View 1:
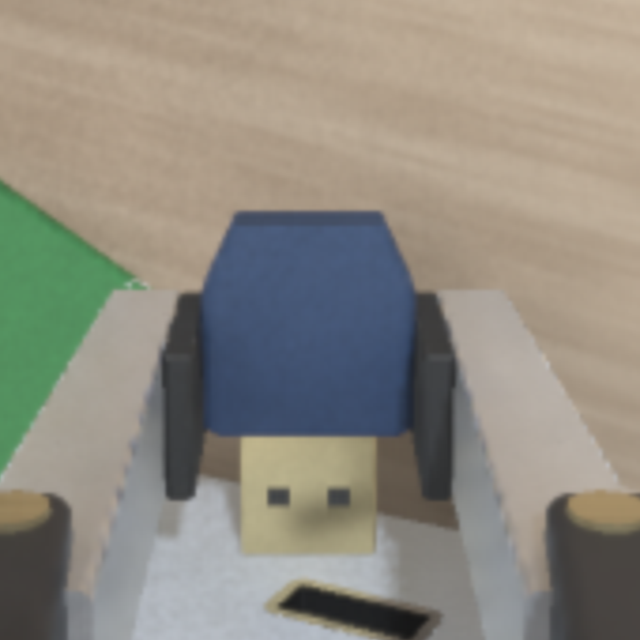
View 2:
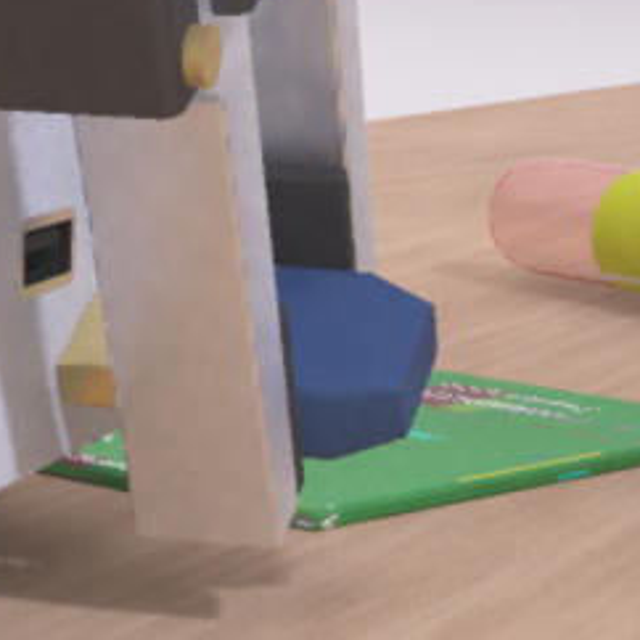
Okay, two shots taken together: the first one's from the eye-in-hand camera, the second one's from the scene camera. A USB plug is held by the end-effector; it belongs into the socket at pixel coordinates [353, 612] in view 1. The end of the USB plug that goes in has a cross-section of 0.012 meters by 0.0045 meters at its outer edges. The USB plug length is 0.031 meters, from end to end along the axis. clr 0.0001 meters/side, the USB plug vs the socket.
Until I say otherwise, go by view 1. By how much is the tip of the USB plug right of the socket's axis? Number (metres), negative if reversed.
-0.0039
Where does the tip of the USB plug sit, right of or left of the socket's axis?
Left
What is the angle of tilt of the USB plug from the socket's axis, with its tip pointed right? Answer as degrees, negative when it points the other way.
0
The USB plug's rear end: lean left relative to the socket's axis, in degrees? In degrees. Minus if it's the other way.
0
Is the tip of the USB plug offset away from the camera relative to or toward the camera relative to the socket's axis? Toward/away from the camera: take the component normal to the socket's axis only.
Away
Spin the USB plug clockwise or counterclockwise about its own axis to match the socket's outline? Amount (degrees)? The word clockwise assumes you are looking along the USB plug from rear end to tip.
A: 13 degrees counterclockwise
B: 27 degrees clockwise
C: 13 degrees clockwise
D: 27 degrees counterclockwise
B
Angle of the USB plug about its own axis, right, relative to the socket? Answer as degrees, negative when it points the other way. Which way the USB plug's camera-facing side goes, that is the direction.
+27
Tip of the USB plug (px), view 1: x=308, y=545
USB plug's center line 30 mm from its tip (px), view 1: x=308, y=225
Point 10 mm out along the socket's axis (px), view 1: x=354, y=499
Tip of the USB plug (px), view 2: x=79, y=344
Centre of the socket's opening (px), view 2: x=47, y=252
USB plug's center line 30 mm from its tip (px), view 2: x=412, y=369
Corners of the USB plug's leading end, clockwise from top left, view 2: x=96, y=284, x=102, y=326, x=60, y=405, x=54, y=363
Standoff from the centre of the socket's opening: 0.0002 m
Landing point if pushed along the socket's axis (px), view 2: x=77, y=344
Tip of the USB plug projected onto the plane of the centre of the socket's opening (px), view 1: x=308, y=546
